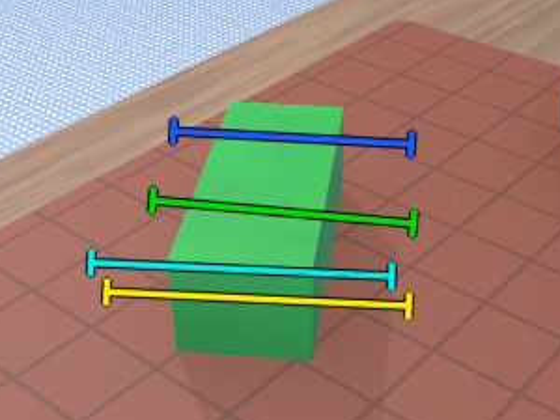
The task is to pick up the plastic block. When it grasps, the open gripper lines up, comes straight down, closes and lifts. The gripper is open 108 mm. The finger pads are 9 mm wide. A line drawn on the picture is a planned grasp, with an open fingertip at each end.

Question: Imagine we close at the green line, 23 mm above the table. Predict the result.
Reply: It's held firmly, and lifts cleanly.
